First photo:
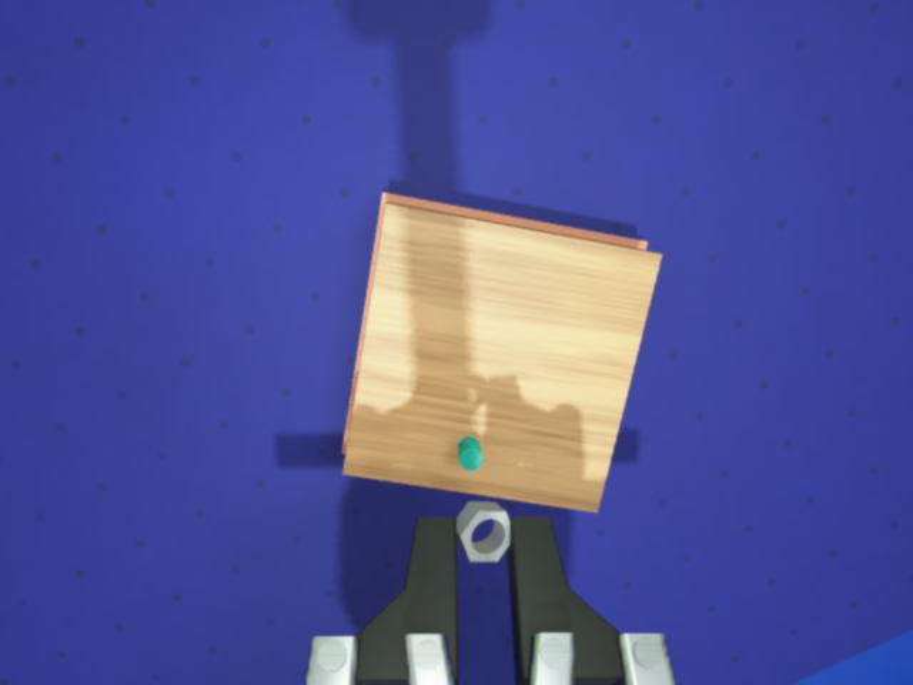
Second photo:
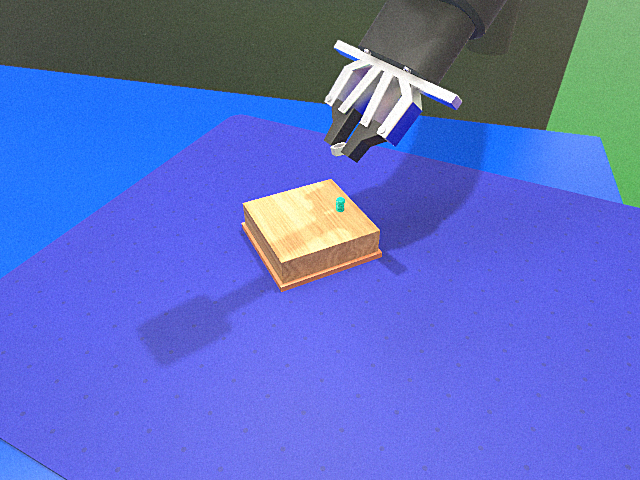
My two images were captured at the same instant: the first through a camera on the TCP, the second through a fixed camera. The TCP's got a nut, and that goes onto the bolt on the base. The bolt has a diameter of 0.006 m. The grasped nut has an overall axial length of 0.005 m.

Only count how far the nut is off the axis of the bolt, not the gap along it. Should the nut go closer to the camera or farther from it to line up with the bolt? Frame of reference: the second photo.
Farther
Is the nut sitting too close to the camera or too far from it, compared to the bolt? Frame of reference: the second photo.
Too close
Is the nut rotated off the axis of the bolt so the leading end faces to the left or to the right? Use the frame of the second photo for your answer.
Right
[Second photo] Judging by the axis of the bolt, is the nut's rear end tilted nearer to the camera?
No
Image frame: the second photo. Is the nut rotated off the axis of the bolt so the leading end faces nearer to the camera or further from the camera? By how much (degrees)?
Nearer, 11°
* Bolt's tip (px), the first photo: [471, 460]
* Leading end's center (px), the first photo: [477, 525]
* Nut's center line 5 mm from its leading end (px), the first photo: [488, 536]
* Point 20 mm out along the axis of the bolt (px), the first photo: [478, 497]
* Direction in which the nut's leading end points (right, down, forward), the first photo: [-0.34, -0.15, 0.93]
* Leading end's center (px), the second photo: [340, 153]
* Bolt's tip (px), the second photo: [340, 199]
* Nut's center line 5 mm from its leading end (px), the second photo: [339, 145]
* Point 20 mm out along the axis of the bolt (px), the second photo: [341, 174]
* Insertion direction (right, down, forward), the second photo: [0.00, 0.77, 0.64]
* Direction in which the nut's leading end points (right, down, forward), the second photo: [0.23, 0.86, 0.46]
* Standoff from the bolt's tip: 36.9 mm
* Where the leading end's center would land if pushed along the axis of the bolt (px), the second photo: [339, 201]
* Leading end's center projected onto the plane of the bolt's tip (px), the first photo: [465, 451]
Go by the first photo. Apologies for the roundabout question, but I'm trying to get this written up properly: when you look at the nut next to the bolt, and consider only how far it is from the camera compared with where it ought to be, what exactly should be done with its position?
Move it farther from the camera
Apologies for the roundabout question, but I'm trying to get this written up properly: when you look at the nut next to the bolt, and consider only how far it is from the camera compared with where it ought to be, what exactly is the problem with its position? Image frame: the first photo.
It's too close to the camera
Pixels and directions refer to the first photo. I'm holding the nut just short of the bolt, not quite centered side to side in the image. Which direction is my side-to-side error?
Leftward.
